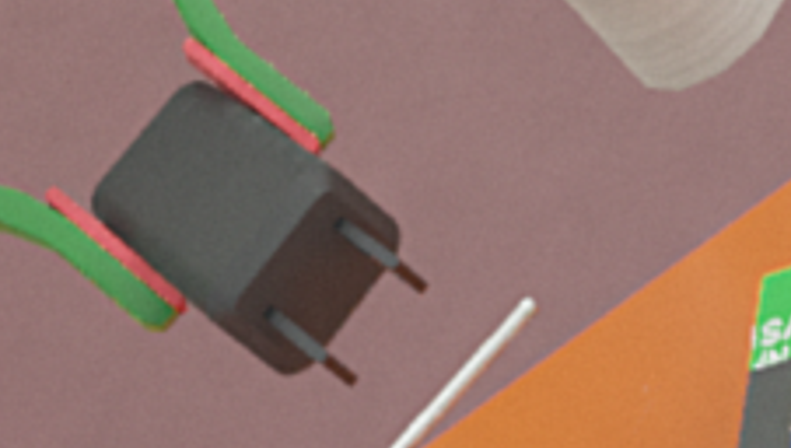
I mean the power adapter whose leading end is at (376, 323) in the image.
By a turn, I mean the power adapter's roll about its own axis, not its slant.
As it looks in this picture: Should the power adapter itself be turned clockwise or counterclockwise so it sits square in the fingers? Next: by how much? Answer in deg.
clockwise, 5.9 degrees

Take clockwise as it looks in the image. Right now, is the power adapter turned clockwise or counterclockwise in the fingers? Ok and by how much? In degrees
counterclockwise, 5.9 degrees

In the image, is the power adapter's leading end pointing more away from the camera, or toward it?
toward

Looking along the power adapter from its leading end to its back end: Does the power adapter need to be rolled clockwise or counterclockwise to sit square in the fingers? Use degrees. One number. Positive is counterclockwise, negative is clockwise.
-5.9
